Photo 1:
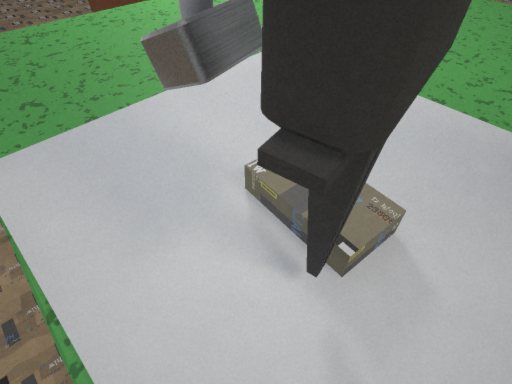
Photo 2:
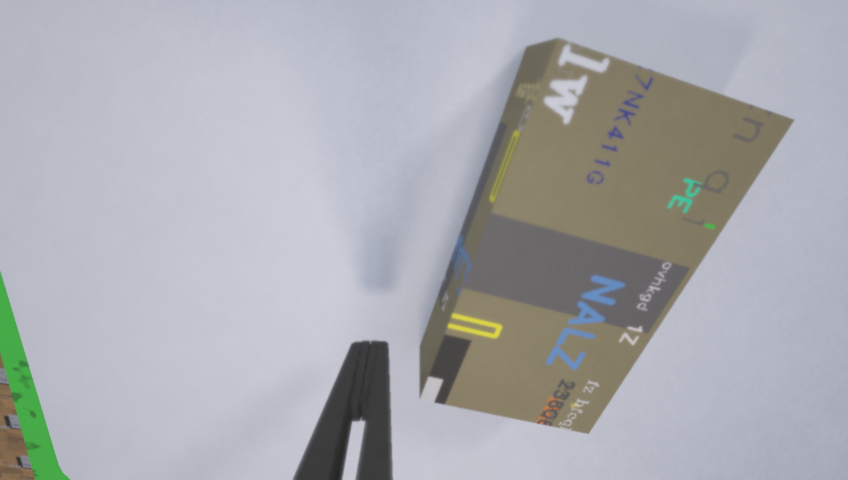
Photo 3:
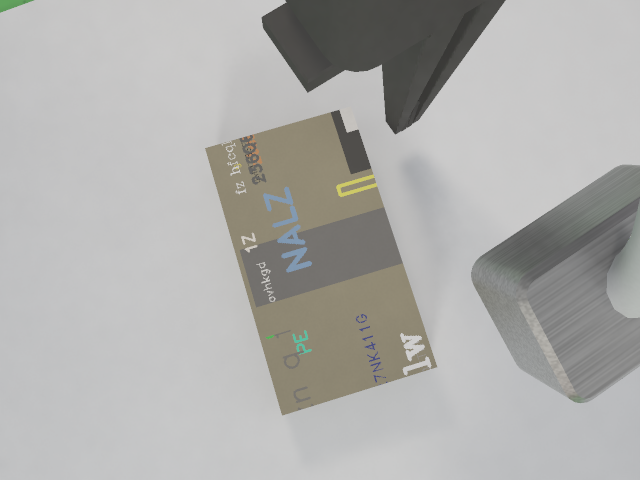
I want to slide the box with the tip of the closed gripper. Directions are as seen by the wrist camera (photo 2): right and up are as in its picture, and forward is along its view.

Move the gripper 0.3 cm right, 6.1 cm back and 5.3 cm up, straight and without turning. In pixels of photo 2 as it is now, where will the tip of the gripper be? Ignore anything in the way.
[328, 53]

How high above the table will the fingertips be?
5.0 cm

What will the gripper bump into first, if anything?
Nothing

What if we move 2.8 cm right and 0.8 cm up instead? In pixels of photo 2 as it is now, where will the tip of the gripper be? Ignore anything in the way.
[471, 320]

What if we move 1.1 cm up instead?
[371, 308]
